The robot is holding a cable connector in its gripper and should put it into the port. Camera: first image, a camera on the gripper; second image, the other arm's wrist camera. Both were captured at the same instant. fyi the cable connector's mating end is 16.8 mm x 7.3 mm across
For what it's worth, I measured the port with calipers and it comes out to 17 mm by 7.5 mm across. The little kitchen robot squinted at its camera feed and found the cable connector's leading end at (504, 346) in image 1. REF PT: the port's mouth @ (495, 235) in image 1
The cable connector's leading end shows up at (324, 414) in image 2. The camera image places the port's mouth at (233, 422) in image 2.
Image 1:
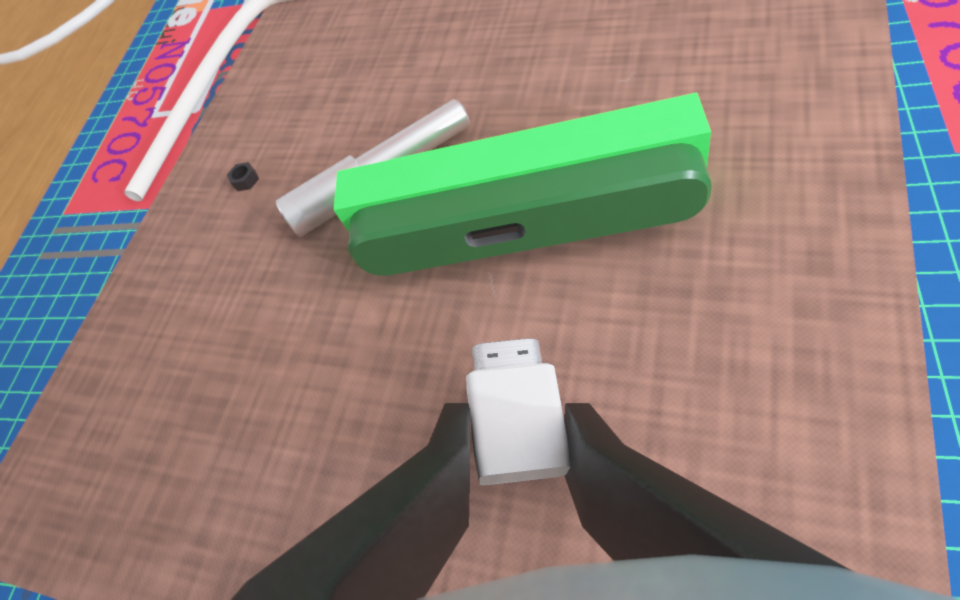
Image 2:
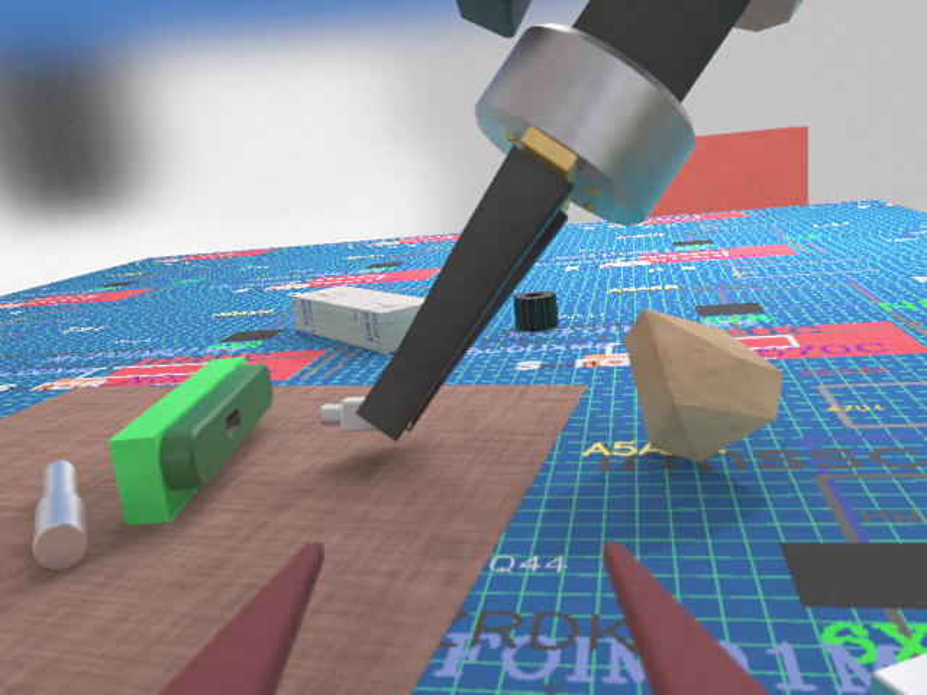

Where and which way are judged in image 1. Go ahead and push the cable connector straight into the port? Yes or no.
No. Swing the cable connector's tail end 3° to the left and 4° toward the viewer, pivoting on its tip. Twist it 14° anticlockwise, as seen from its tail end. Then slide it straight in.

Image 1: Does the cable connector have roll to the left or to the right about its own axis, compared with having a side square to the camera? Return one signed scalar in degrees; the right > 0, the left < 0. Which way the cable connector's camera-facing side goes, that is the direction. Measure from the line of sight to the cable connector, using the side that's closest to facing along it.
6
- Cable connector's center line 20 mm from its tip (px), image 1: (516, 423)
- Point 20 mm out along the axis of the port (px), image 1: (500, 295)
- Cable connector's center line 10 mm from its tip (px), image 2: (350, 414)
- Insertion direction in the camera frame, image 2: [-0.99, 0.09, 0.05]
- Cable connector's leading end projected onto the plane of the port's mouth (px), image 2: (233, 422)
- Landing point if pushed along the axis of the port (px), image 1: (495, 235)
